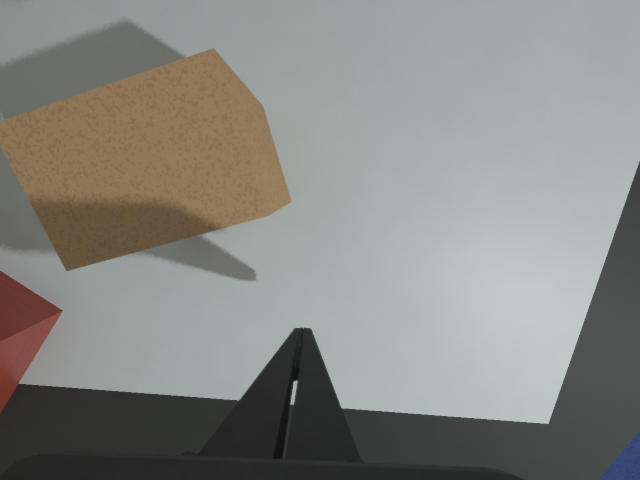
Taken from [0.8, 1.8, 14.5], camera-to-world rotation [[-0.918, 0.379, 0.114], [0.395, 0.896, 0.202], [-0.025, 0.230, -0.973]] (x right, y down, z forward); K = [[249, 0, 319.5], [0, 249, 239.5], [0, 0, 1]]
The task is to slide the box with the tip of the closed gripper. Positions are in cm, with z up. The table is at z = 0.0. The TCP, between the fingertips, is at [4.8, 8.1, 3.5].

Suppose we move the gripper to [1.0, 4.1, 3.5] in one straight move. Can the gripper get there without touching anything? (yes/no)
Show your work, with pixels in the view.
Path of the gripper's tip: [303, 332] to [342, 230]
Height above the table: 3.5 cm to 3.5 cm
Nothing is in the way.
Answer: yes

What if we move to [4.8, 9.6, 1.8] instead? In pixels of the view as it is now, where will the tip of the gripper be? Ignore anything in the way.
[316, 336]

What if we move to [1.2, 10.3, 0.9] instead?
[376, 317]

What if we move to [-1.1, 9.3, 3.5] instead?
[425, 312]
